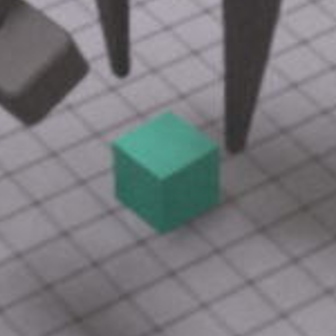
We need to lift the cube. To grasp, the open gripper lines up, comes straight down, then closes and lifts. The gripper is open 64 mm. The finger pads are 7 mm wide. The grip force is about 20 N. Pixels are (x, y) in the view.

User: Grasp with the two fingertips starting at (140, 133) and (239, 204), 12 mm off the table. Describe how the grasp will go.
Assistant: It's held firmly, and lifts cleanly.
